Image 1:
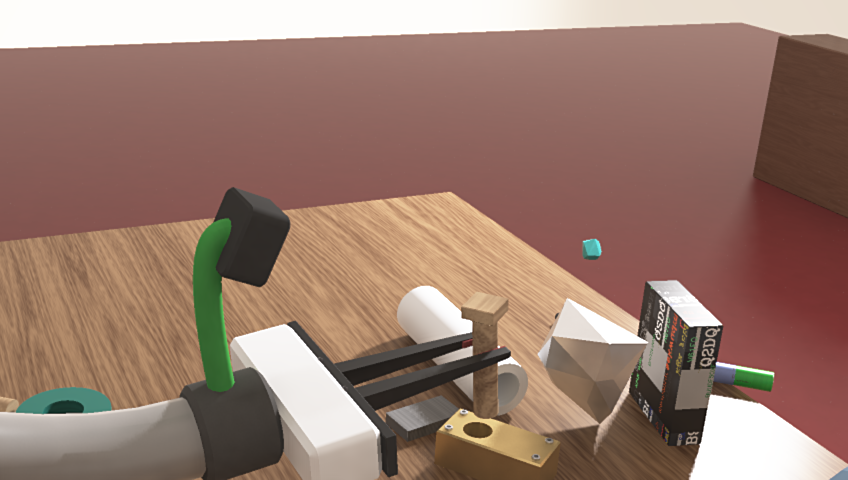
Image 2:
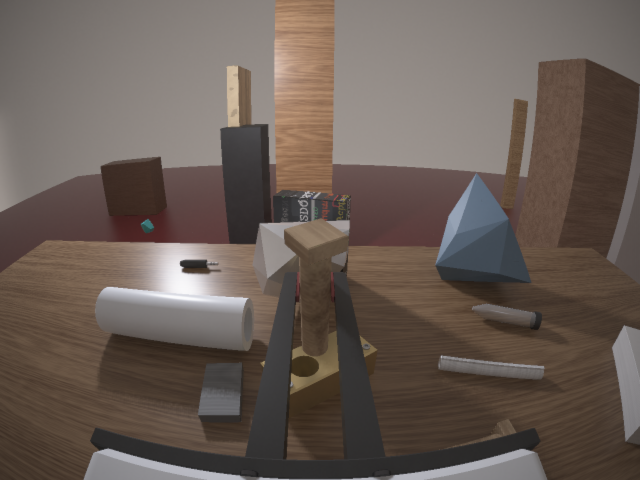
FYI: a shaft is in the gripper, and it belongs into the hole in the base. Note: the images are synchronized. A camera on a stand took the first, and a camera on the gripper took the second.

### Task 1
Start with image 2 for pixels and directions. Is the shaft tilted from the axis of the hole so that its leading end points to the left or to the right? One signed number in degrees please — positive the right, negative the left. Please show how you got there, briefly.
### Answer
Leading end at (315, 346)
50 mm back along its center line: (315, 278)
If it were straight, that would be at (315, 272)
The difference has a component of 0.1 px to the left
At about 2.05 px/mm, that's 0.1 / 2.05 = 0.0 mm
Its back end leans asin(0.0 / 50) = 0° that way
So: 0
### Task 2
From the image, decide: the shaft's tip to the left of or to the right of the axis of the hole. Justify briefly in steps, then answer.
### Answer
Leading end at (315, 346), hole at (303, 366)
Gap along the axis ≈ 16.7 mm
Pushed straight in, it lands at (315, 366)
Its miss has a component of 11.0 px to the right
Scale that way ≈ 1.64 px/mm
Offset = 11.0 / 1.64 = 6.7 mm
So: Right
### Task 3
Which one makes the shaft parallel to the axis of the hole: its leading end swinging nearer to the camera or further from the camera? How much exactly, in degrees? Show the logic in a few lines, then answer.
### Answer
If it were straight, the shaft would be seen about 47° from end-on
It's seen about 41° from end-on
Its back end leans 47 - 41 = 6° nearer to the camera, so its leading end points further from the camera
So: 6° nearer
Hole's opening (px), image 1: (477, 429)
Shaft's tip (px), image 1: (485, 411)
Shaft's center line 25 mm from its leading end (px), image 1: (485, 376)
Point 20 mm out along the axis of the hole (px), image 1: (480, 401)
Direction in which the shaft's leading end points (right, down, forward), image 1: [0.03, 0.91, 0.42]
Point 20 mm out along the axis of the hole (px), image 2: (303, 342)
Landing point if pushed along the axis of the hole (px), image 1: (483, 435)
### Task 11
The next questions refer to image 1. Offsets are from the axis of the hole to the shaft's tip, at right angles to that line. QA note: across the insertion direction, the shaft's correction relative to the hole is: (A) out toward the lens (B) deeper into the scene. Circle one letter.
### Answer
B
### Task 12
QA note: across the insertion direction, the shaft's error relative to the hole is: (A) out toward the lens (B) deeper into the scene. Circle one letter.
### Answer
A
